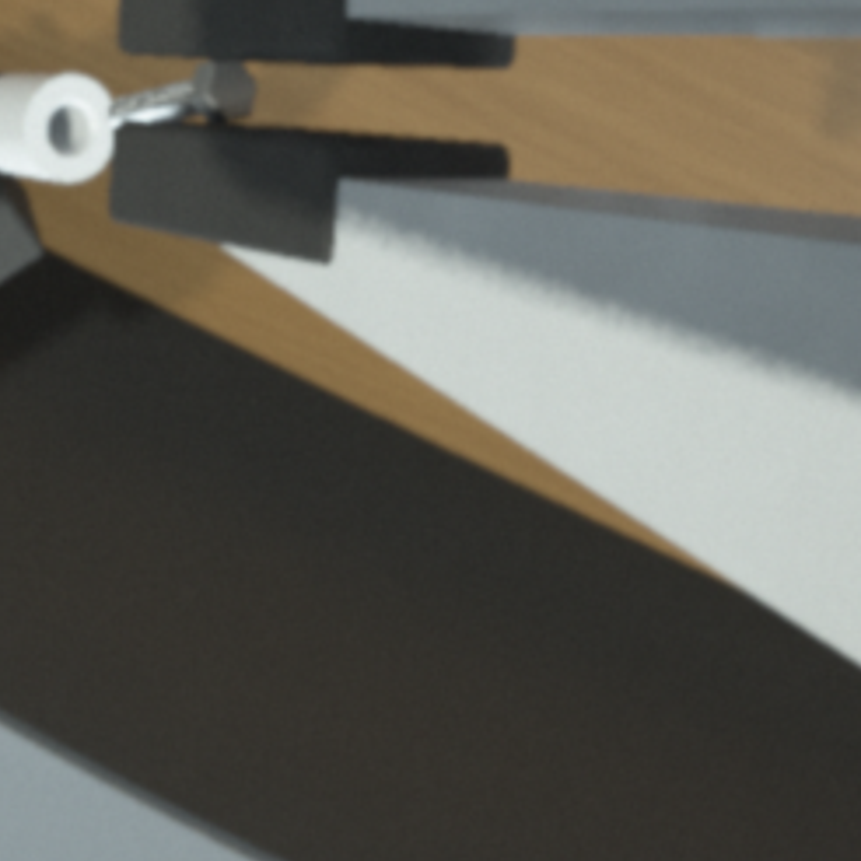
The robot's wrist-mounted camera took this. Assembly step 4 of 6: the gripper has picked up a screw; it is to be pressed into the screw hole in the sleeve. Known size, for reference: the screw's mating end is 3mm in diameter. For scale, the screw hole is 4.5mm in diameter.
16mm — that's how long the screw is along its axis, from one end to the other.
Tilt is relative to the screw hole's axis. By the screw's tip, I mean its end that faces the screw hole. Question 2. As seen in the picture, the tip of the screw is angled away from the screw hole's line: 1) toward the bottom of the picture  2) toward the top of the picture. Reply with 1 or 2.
1

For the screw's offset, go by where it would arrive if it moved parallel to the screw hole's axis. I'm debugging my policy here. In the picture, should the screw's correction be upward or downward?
Downward

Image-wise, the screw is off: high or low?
High
